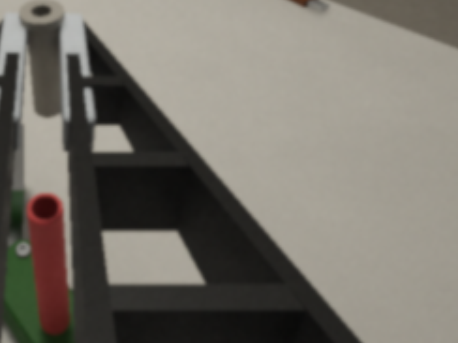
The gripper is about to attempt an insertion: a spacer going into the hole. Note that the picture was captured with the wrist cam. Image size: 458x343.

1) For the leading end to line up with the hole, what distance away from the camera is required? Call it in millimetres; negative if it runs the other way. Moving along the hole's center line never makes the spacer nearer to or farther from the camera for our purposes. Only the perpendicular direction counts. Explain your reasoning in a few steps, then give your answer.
Leading end at [48, 106], hole at [44, 207]
Gap along the axis ≈ 33.5 mm
Pushed straight in, it lands at [55, 199]
Its miss has a component of 6.8 px further from the camera
Scale that way ≈ 3.23 px/mm
Offset = 6.8 / 3.23 = 2.1 mm
Final answer: -2.1
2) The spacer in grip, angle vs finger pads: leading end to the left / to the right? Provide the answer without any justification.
Right
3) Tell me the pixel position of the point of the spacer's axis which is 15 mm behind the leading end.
[44, 57]
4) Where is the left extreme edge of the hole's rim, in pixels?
[31, 208]
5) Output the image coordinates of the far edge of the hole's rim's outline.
[44, 195]
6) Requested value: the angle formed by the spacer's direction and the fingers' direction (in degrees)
85
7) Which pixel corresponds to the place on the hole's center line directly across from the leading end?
[36, 114]
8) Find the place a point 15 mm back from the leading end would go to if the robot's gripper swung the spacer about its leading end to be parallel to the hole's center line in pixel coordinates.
[44, 56]
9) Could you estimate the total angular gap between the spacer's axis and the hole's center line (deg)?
0
